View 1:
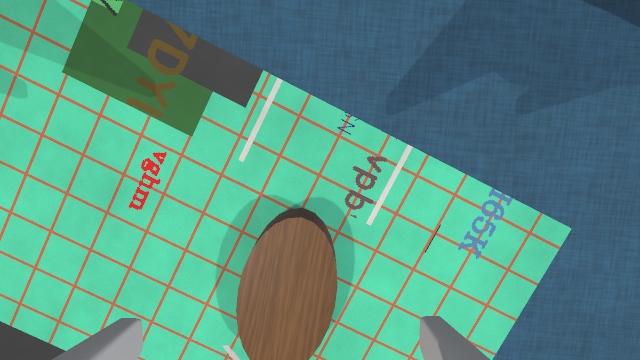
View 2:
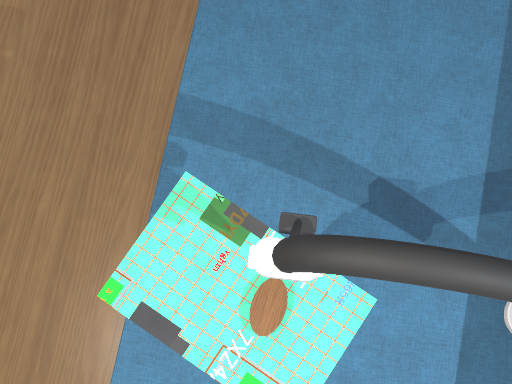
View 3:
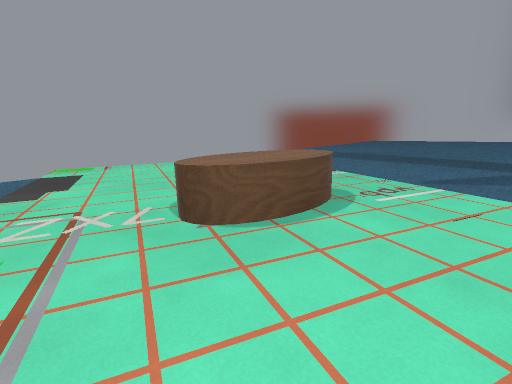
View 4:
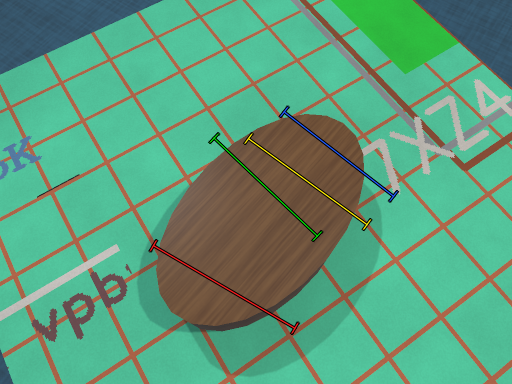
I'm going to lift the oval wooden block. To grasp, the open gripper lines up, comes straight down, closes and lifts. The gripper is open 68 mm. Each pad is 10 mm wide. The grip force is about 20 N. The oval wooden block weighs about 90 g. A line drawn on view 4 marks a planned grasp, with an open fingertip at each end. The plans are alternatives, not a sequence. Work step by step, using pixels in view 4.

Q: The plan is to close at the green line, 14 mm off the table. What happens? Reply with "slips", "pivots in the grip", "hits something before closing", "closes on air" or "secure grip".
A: Open fingertips: (214, 138) and (317, 236)
Way in: a finger hits the oval wooden block at (334, 227).
Answer: hits something before closing

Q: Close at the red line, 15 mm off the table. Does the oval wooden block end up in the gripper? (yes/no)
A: Open fingertips: (153, 245) and (294, 328)
Way in: clear.
The fingers overlap it by 13 mm from their tips.
Width at the pads: 52 mm
Once gripped, the pads press on it about 20° from head-on.
Weight: about 90 g
Center of mass: (265, 219), 34 mm horizontally from the middle of where it's gripped
The pads can hold that.
Answer: yes

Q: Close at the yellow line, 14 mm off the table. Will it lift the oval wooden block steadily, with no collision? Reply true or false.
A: Open fingertips: (248, 138) and (366, 224)
Way in: clear.
The fingers overlap it by 14 mm from their tips.
Width at the pads: 56 mm
Once gripped, the pads press on it about 15° from head-on.
Weight: about 90 g
Center of mass: (265, 219), 27 mm horizontally from the middle of where it's gripped
The pads can hold that.
Answer: true
